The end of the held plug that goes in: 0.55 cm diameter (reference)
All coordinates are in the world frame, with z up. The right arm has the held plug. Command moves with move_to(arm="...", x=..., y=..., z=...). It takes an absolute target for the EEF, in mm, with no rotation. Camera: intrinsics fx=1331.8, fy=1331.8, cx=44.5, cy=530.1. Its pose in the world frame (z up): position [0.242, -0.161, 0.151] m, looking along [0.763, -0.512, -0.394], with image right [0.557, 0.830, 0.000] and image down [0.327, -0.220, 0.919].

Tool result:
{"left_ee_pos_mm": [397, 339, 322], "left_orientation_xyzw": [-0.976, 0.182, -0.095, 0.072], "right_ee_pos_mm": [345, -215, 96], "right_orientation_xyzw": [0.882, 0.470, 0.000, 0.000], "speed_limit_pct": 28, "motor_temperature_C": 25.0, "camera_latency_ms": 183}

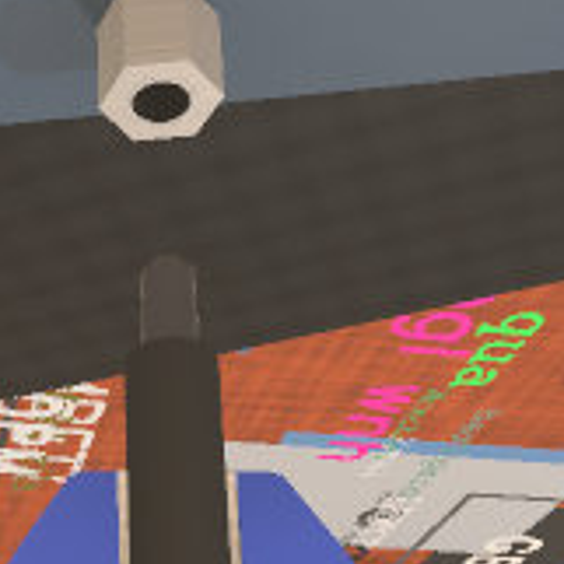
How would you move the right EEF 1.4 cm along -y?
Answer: move_to(arm="right", x=345, y=-229, z=96)

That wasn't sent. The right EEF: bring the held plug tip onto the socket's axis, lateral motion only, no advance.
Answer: move_to(arm="right", x=344, y=-215, z=96)
